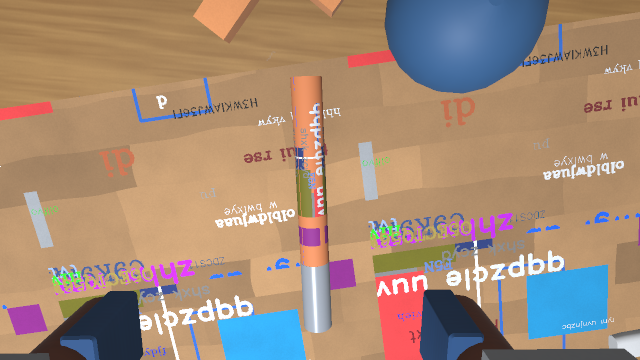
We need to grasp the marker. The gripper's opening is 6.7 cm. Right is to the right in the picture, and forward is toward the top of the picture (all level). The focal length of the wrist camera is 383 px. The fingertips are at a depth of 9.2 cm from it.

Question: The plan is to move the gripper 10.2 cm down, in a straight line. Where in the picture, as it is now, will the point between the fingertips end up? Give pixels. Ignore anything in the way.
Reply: [297, 205]

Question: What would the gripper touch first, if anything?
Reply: Nothing

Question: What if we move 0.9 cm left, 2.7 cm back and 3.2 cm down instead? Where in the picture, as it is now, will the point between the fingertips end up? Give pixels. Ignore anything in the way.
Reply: [264, 339]

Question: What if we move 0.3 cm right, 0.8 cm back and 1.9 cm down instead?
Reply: [299, 310]

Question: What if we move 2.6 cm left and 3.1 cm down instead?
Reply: [209, 267]
